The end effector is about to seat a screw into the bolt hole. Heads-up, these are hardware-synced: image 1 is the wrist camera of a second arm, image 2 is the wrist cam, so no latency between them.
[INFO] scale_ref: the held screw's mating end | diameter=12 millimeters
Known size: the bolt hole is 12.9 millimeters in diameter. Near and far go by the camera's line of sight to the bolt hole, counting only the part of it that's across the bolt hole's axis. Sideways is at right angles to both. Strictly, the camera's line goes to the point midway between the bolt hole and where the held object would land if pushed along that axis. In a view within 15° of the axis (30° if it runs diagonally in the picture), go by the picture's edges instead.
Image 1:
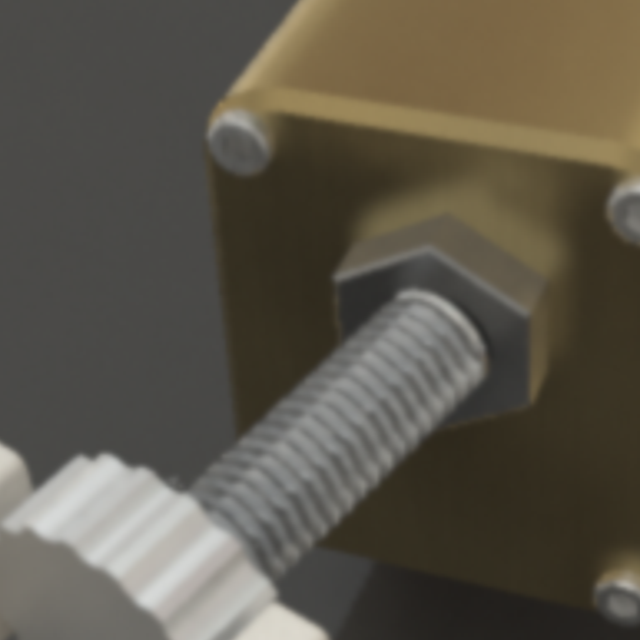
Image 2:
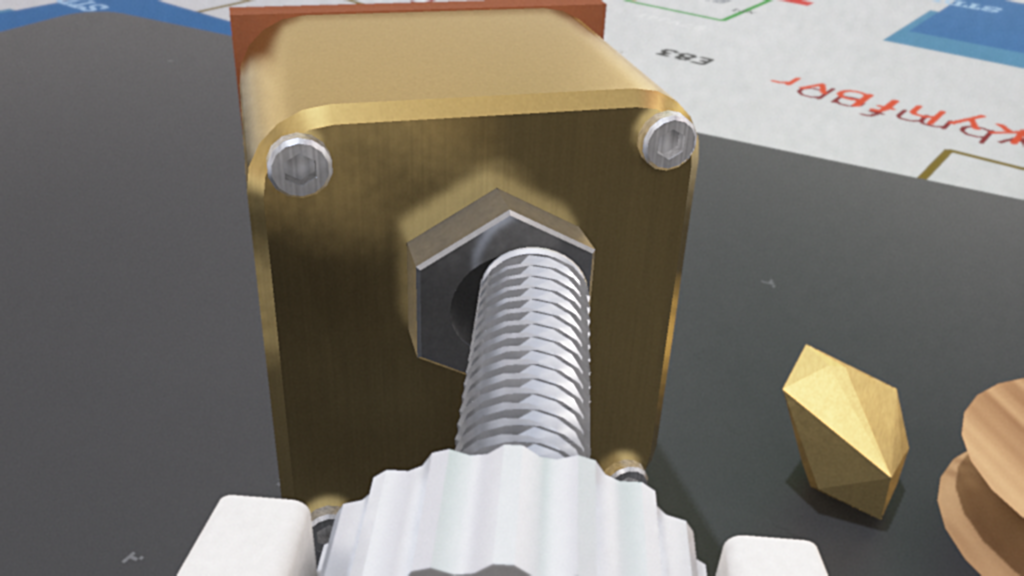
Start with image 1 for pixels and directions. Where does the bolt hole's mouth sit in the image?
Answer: (431, 343)
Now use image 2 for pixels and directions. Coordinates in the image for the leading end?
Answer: (534, 290)
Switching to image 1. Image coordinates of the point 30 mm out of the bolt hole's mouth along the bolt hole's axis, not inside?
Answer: (319, 544)
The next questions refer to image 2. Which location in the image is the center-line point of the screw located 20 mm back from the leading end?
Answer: (524, 419)
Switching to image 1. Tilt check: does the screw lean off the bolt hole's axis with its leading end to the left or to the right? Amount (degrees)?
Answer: 15° right
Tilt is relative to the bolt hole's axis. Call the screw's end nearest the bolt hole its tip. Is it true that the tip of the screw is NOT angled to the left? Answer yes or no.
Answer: yes
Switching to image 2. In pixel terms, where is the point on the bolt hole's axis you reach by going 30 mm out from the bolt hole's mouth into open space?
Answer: (595, 485)
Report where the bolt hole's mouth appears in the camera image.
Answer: (506, 305)
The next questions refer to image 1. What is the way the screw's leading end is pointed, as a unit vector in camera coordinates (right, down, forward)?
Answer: [0.63, -0.60, 0.49]
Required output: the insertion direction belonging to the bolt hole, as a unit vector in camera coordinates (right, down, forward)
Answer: [0.36, -0.62, 0.69]
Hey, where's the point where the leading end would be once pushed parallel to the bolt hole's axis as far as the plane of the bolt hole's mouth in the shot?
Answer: (450, 318)
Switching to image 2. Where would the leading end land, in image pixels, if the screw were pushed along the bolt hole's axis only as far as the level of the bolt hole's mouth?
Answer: (526, 275)
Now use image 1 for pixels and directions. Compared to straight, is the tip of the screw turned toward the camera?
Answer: Yes
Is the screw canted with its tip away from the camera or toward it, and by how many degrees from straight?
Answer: Tip toward the camera, 13°
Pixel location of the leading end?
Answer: (439, 338)
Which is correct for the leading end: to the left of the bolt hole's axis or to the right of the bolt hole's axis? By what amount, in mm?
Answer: 0 mm
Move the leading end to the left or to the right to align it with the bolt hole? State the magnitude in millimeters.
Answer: 0 mm
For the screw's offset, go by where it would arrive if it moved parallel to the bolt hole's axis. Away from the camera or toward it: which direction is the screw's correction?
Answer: Away from the camera.
